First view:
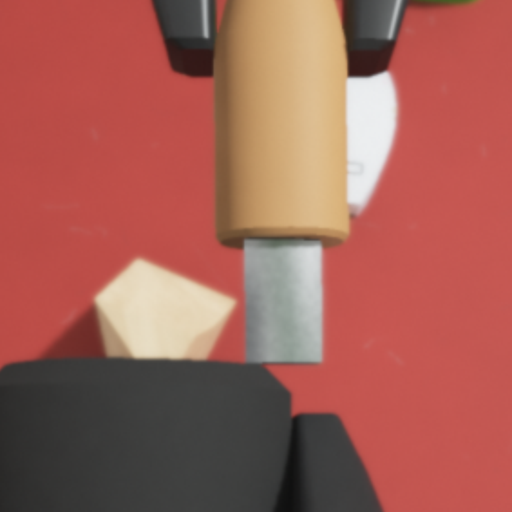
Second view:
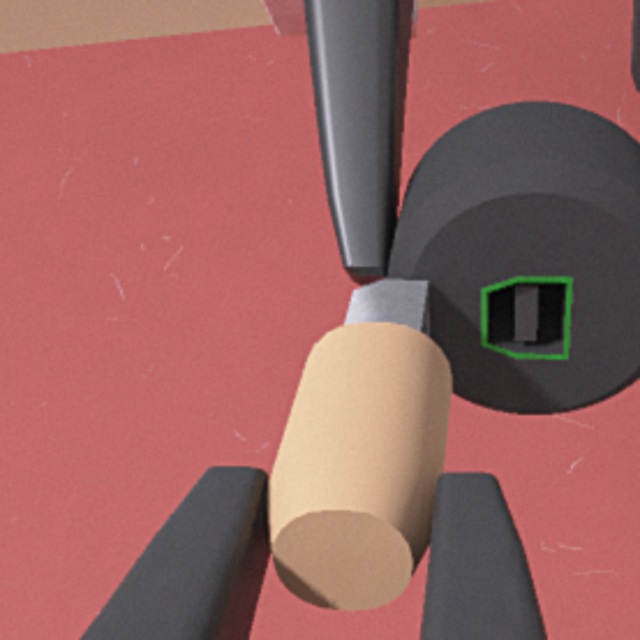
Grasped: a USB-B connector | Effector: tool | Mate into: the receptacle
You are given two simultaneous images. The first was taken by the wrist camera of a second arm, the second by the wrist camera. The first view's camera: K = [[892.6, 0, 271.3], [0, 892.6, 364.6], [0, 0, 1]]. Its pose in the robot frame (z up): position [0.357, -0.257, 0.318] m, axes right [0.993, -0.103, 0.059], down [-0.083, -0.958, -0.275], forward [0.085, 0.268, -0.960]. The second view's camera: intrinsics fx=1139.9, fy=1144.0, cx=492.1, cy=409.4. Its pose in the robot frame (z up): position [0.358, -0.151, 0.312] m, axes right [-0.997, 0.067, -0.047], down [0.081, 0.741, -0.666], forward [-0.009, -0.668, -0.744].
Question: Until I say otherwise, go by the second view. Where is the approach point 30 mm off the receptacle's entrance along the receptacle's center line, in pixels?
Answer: (521, 526)
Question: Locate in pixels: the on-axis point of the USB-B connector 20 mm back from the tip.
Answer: (369, 428)
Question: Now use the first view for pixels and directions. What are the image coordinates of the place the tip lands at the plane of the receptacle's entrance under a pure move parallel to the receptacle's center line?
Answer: (283, 369)
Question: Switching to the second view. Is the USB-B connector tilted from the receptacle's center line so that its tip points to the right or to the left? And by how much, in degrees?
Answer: 0.2° left
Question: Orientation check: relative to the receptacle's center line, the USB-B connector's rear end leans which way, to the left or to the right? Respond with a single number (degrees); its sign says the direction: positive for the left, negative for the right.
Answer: -0.2
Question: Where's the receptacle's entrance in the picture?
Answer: (525, 318)
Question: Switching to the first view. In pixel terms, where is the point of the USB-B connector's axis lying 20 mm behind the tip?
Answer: (281, 162)
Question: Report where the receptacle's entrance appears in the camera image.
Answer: (148, 370)
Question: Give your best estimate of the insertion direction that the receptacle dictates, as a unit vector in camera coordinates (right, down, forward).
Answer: [0.00, 1.00, -0.09]
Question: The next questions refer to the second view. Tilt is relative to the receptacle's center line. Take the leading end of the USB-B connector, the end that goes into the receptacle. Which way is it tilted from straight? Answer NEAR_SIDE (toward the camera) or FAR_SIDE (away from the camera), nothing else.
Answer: FAR_SIDE
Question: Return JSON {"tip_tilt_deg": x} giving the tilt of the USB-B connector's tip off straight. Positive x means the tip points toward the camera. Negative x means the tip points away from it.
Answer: {"tip_tilt_deg": -4.2}
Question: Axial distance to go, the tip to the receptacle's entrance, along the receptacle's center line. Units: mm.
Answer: 0 mm
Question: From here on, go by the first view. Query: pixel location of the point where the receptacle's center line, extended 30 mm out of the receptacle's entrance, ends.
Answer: (152, 74)
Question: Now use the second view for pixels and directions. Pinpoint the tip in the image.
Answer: (392, 315)
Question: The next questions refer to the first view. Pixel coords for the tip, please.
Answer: (283, 365)
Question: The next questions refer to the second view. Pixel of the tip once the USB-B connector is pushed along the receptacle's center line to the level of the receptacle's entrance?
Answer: (393, 312)
